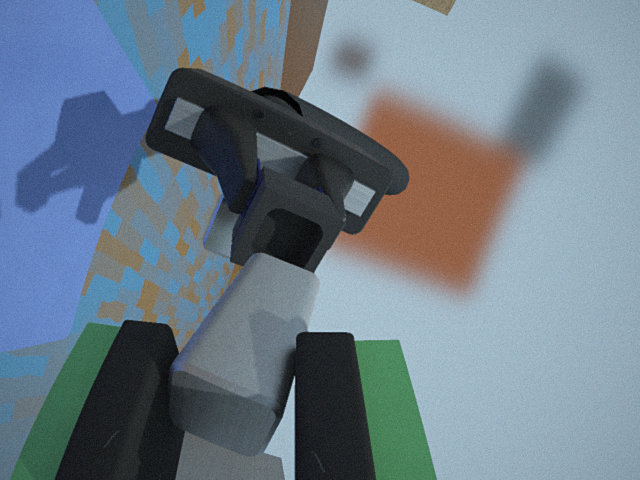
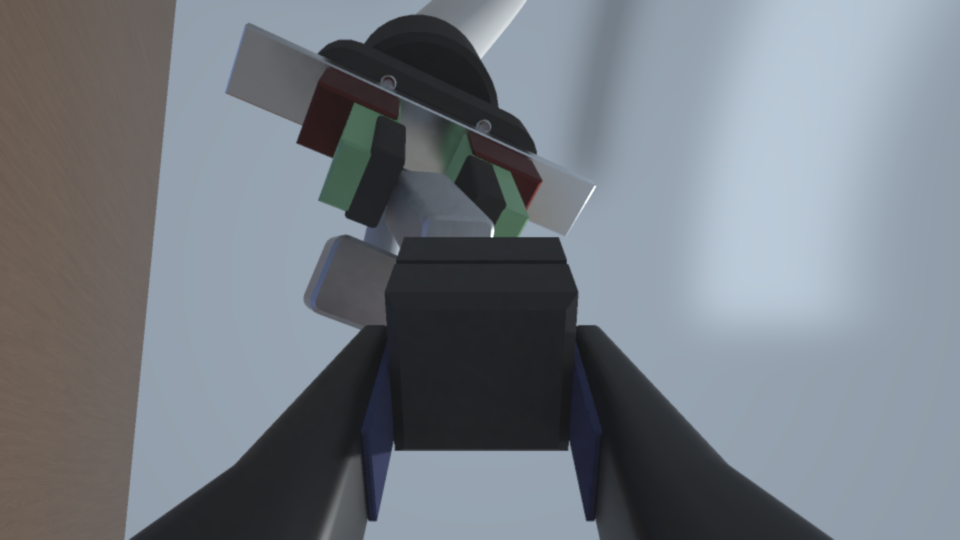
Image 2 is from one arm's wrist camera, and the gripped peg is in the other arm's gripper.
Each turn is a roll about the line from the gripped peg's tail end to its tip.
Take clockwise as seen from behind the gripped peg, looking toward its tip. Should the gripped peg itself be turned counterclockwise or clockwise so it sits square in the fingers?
Counterclockwise
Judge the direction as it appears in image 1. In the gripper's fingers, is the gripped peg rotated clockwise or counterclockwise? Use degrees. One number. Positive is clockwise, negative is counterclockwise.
+17
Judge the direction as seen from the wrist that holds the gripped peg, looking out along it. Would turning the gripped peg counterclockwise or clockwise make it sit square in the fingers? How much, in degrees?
Counterclockwise, 17°
